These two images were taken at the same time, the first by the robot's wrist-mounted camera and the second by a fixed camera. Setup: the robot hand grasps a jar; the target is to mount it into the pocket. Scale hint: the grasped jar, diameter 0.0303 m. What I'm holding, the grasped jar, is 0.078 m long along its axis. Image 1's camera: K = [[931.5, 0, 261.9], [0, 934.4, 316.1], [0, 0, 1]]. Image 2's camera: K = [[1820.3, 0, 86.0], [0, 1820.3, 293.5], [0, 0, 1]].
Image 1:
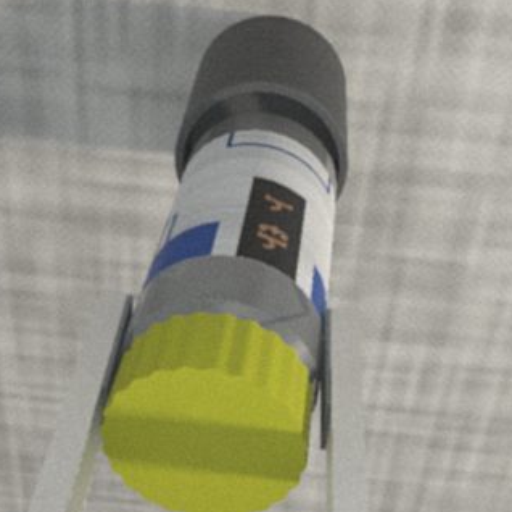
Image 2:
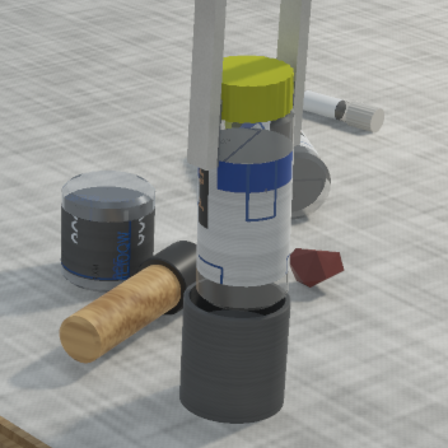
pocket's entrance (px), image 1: (260, 165)
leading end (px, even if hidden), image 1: (262, 178)
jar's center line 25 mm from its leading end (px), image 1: (248, 243)
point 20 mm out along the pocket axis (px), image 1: (254, 215)
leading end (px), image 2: (242, 292)
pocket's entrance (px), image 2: (237, 296)
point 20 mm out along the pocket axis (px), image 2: (240, 241)
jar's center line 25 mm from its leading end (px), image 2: (243, 224)
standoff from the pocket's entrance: 2.0 mm
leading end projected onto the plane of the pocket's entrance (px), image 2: (241, 298)
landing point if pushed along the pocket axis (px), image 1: (262, 173)

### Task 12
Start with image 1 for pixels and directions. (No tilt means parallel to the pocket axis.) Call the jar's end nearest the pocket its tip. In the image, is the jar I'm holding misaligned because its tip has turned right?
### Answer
Yes

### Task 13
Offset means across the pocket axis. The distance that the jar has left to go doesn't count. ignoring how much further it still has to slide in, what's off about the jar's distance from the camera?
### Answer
it's too far
